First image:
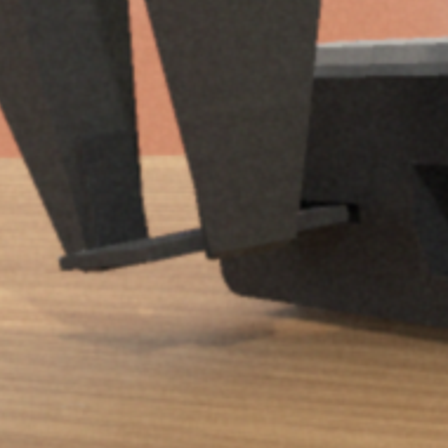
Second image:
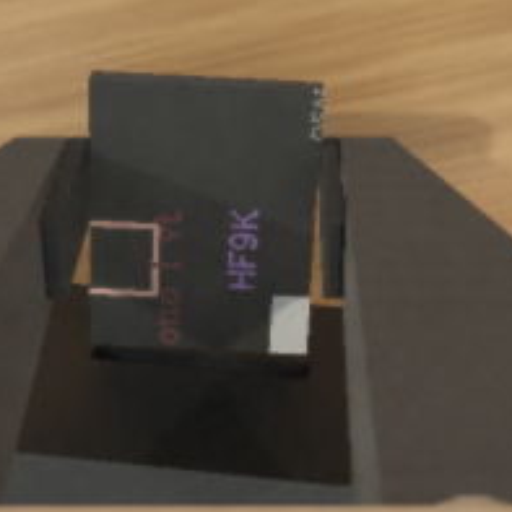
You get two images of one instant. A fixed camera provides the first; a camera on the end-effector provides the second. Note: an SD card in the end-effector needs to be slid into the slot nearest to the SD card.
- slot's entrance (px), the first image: (302, 209)
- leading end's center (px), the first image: (296, 218)
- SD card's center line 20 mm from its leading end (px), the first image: (177, 243)
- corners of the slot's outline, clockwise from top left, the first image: (248, 195), (358, 203), (360, 224), (250, 214)
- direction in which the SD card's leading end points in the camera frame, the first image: [0.82, -0.18, 0.54]
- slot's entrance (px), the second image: (200, 361)
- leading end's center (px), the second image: (199, 345)
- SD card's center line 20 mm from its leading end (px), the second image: (204, 184)
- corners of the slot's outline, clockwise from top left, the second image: (95, 344), (311, 364), (308, 379), (89, 358)
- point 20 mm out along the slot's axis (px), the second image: (198, 202)
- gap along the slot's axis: 1.4 mm
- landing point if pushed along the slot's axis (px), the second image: (199, 356)
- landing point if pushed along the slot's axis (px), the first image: (304, 216)
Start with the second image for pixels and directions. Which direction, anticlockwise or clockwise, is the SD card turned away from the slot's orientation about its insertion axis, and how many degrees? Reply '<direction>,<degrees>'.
anticlockwise,7.6
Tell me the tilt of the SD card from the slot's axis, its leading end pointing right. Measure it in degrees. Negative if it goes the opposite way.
-2.0
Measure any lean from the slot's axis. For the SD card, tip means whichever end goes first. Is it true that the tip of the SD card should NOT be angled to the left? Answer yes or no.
yes
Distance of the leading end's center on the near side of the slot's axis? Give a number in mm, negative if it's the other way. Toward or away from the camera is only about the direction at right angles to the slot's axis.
-1.1
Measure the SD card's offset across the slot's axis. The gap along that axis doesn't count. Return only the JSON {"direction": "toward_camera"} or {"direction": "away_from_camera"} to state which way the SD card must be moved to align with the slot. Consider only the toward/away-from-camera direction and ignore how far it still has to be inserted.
{"direction": "toward_camera"}
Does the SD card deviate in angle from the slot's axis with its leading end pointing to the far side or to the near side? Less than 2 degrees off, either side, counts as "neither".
neither
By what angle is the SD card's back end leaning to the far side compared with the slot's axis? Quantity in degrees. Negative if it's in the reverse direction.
0.5
